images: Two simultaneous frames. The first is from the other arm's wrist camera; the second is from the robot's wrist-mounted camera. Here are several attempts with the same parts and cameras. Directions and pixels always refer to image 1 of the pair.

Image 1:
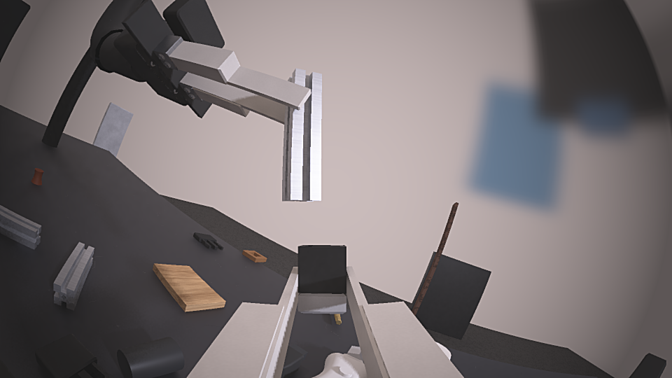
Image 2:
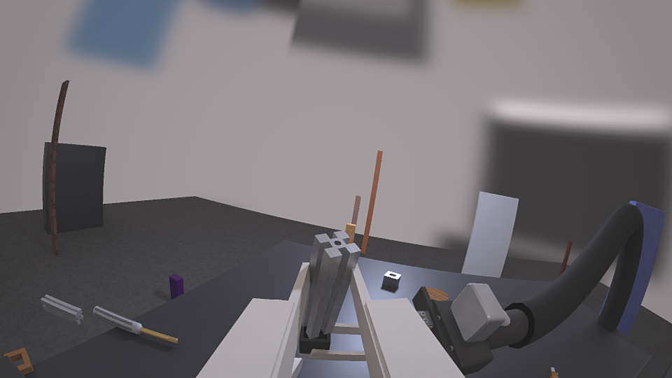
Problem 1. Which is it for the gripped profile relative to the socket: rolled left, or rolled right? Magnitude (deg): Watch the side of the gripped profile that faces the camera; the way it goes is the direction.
Right, 28 degrees

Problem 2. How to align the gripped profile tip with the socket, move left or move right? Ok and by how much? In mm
Right, 11.1 mm

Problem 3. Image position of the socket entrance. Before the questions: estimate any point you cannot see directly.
[323, 245]

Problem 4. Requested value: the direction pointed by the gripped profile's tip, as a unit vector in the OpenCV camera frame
[0.00, 1.00, -0.10]

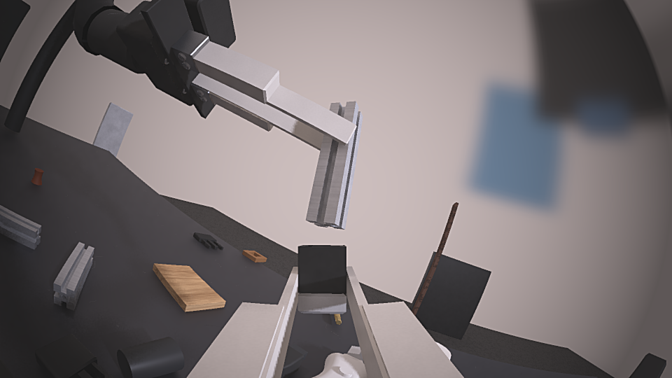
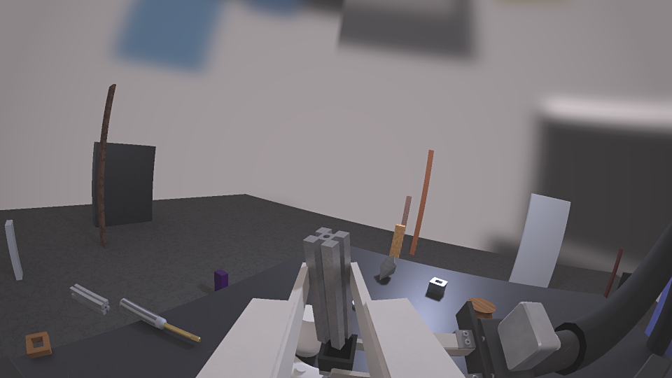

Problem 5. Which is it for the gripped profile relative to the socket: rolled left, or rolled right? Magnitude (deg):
Left, 21 degrees

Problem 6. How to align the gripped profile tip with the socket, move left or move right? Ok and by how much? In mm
Left, 1.2 mm

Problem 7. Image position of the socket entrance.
[323, 245]

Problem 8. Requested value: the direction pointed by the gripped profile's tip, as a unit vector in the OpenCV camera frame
[-0.18, 0.94, -0.29]

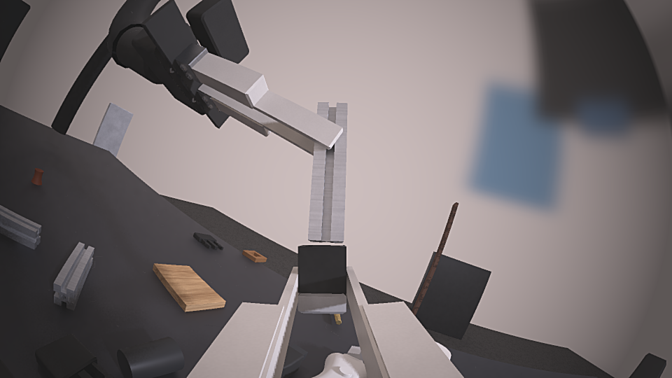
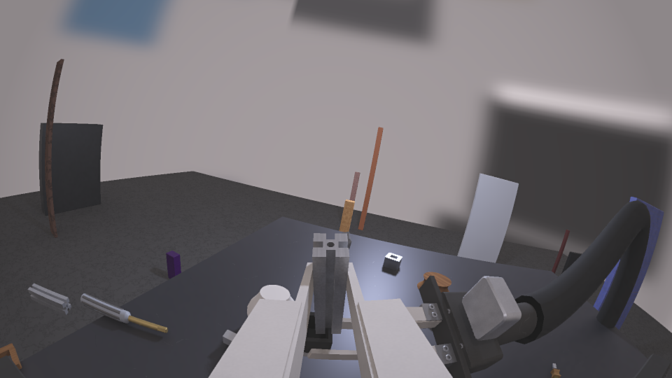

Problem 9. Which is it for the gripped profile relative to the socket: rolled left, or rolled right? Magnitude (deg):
Right, 1 degree

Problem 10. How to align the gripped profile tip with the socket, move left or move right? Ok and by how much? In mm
Left, 1.4 mm

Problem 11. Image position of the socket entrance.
[323, 245]

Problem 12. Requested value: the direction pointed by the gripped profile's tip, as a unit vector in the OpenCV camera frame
[-0.04, 0.96, -0.27]
